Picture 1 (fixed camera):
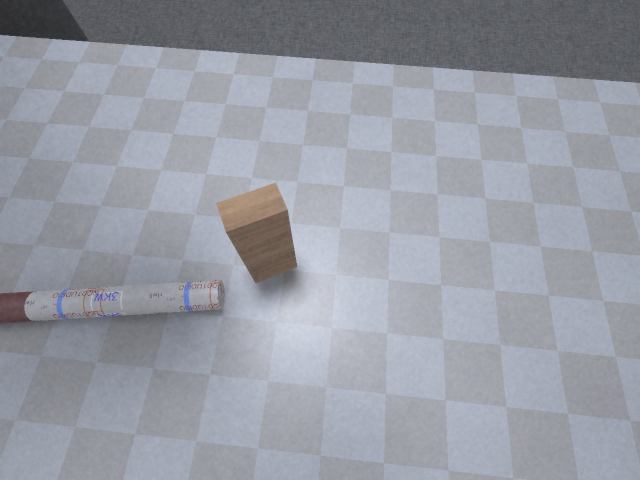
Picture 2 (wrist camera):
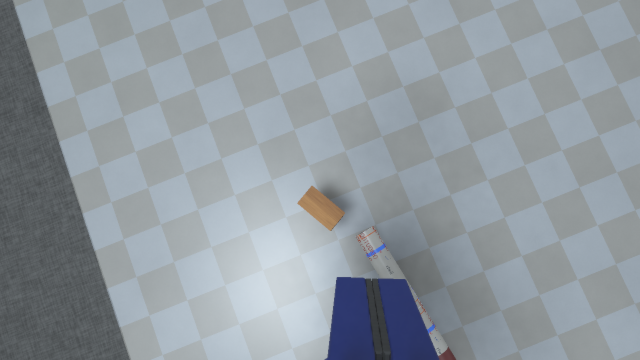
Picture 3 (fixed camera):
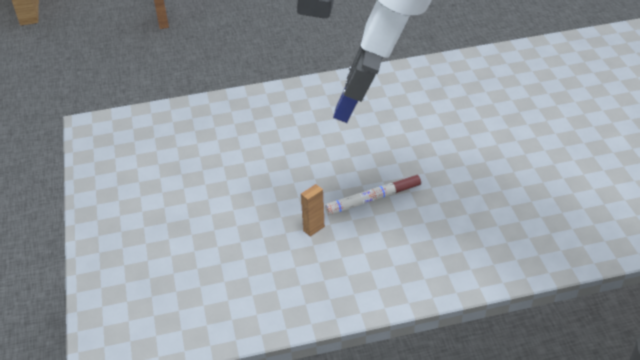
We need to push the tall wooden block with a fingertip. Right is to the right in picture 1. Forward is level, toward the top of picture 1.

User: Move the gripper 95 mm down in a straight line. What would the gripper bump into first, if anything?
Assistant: Nothing
